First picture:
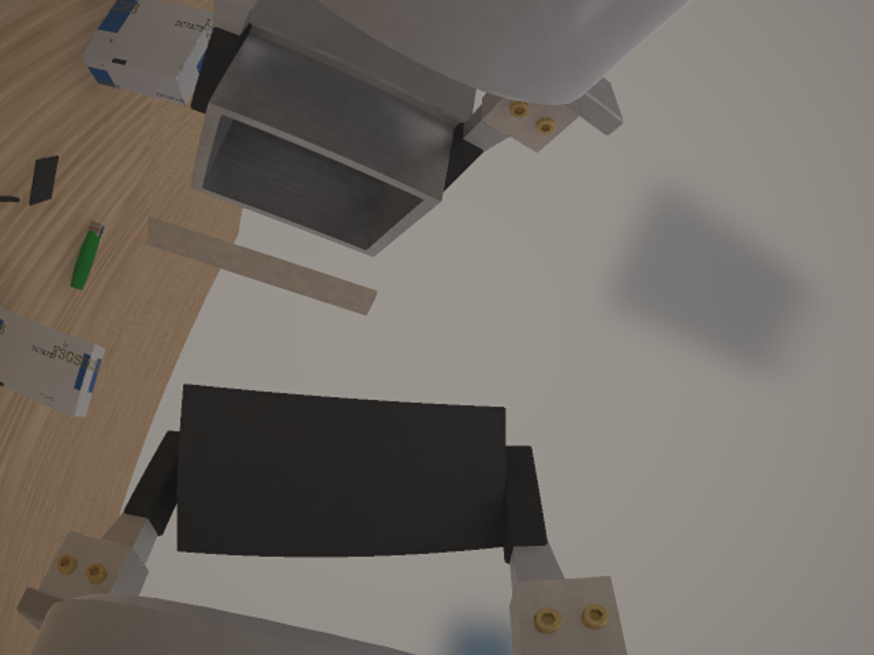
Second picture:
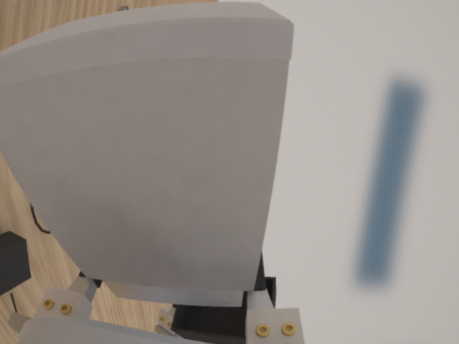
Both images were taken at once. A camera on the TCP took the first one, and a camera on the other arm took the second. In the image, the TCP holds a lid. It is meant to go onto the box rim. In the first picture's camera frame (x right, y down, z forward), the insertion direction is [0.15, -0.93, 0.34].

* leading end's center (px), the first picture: [333, 406]
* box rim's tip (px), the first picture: [303, 191]
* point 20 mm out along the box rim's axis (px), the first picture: [280, 262]
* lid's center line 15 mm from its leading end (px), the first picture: [330, 474]
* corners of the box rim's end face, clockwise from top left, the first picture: [208, 102], [441, 201], [373, 257], [189, 188]
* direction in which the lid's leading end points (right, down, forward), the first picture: [0.02, -0.97, 0.24]
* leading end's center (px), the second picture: [223, 304]
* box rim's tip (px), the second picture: [180, 267]
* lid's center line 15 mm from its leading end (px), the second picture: [227, 311]
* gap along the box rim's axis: 48.4 mm
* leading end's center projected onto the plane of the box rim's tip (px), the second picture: [222, 269]
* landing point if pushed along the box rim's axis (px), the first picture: [374, 219]
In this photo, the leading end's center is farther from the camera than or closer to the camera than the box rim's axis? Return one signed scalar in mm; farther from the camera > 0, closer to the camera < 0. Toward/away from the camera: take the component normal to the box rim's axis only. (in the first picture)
4.2
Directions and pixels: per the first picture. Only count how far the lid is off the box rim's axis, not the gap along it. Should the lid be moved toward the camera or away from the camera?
toward the camera
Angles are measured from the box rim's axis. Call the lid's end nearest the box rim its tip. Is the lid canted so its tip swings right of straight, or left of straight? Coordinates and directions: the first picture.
Left
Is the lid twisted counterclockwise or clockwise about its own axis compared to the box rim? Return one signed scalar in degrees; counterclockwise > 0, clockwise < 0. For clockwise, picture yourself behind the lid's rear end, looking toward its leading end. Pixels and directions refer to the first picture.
8
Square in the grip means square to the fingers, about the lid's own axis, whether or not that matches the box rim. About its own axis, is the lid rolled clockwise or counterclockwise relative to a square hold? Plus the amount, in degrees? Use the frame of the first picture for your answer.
24 deg clockwise
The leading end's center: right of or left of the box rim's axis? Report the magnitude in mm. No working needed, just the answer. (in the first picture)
19.2 mm right
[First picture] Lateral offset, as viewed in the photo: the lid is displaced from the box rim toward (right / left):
Right
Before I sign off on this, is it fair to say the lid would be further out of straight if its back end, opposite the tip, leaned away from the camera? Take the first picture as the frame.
Yes
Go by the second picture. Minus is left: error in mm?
19.1 mm
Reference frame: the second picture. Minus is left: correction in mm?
-19.1 mm
